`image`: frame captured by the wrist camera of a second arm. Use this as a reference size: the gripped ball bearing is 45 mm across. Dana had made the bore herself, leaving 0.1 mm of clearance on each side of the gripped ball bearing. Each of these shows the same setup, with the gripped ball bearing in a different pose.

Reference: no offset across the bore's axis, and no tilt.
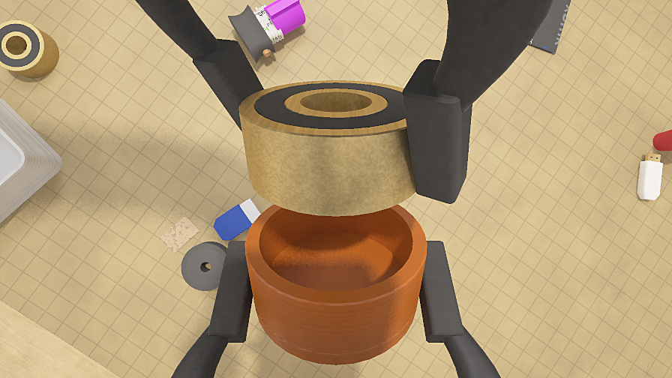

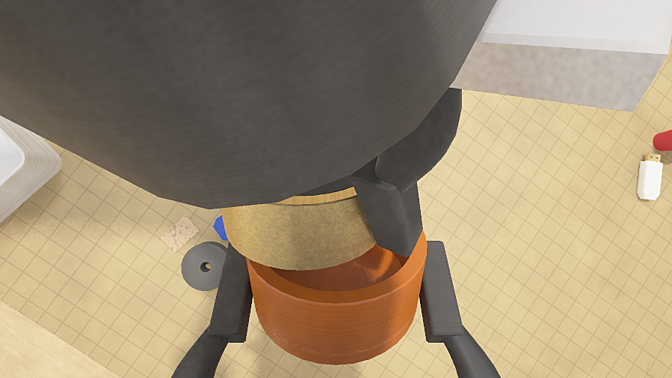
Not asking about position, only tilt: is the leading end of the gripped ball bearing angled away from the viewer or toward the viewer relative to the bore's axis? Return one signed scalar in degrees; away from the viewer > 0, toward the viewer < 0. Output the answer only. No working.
0
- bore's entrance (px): x=335, y=232
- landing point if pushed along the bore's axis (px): x=308, y=234

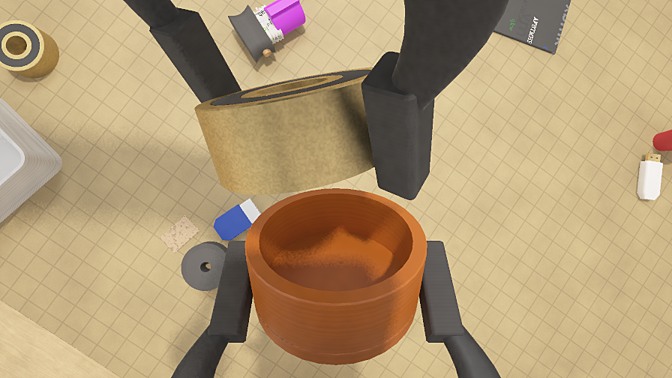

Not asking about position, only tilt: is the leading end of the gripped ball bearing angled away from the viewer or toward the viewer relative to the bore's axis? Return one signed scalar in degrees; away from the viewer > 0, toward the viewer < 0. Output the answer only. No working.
-8
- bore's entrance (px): x=335, y=232
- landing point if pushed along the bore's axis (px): x=311, y=234

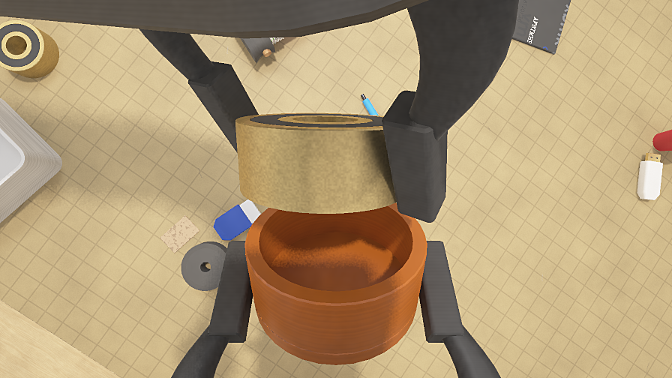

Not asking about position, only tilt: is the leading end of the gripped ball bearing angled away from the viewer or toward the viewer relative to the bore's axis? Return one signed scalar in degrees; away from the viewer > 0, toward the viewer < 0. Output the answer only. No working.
-14
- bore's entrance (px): x=335, y=232
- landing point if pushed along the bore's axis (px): x=325, y=231

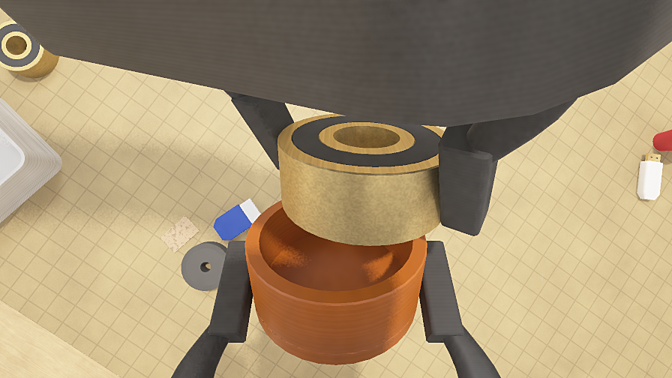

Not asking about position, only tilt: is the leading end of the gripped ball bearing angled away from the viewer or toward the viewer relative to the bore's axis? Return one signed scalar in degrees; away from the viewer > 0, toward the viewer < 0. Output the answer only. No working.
-2
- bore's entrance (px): x=335, y=232
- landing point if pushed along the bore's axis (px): x=360, y=231

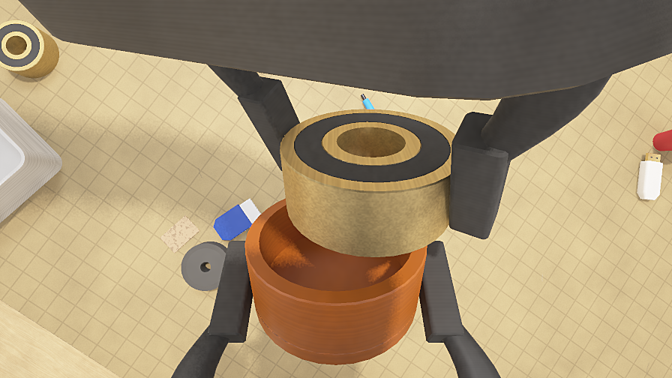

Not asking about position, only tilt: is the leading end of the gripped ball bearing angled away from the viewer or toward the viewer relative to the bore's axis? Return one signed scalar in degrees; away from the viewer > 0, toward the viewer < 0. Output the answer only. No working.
3
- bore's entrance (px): x=335, y=232
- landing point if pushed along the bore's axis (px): x=365, y=233

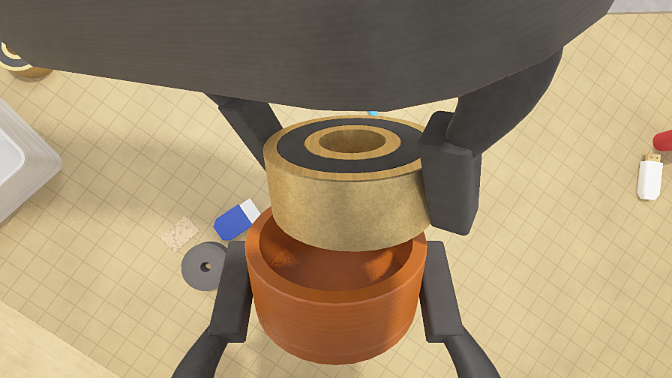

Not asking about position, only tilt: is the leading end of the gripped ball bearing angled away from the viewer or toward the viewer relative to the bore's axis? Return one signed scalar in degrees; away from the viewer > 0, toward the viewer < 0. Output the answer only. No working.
-2
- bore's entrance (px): x=335, y=232
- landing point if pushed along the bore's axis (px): x=351, y=232

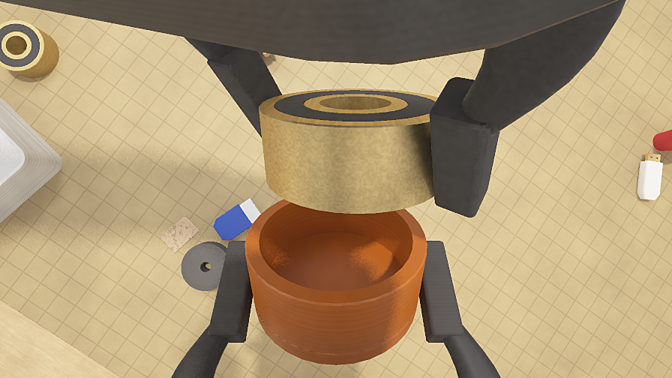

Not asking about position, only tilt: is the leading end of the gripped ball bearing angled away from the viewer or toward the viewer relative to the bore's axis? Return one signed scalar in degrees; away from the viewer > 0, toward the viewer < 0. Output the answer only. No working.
-5
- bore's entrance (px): x=335, y=232
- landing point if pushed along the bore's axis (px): x=351, y=237
